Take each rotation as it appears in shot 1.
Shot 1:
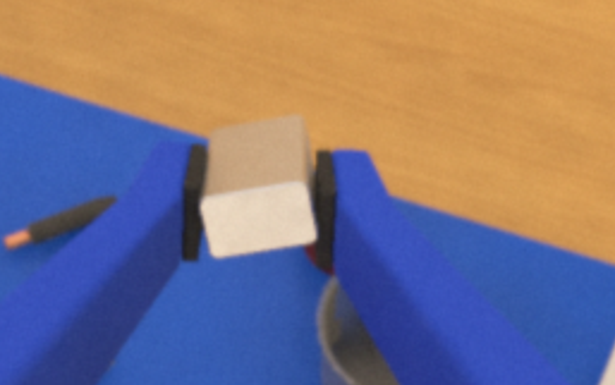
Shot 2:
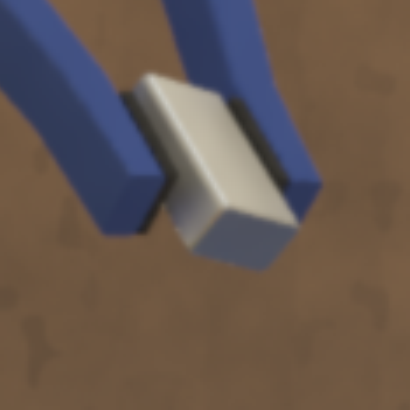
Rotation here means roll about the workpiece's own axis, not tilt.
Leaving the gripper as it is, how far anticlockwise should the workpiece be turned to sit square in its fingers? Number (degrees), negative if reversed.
-13
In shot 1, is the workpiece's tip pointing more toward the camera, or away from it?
away
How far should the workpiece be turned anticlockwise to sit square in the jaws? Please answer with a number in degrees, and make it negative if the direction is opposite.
-13
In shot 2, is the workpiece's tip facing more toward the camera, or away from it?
toward
